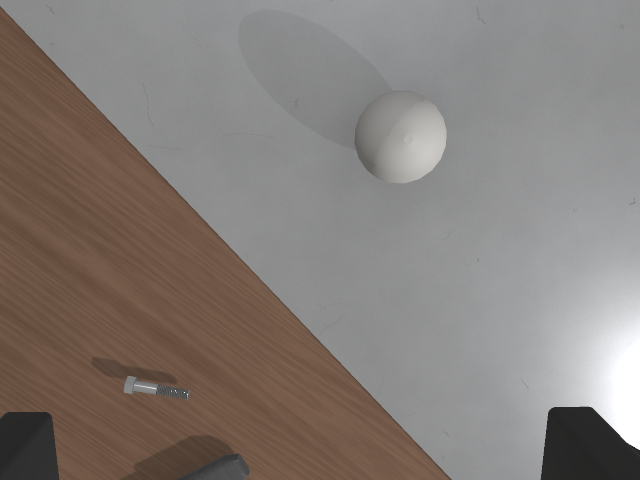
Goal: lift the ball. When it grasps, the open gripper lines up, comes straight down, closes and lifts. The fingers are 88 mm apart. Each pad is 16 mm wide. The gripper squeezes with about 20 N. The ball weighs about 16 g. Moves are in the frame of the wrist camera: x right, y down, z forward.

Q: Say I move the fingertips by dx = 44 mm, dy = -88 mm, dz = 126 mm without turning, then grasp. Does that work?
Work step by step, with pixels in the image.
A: Open fingertips: (312, 122) and (522, 123)
Their height above the table: 13 mm
Way in: clear.
The fingers overlap it by 24 mm from their tips.
Width at the pads: 36 mm
Once gripped, the pads press on it head-on.
Weight: about 16 g
Center of mass: (399, 137), 6 mm horizontally from the middle of where it's gripped
The pads can hold that.
Answer: Yes.
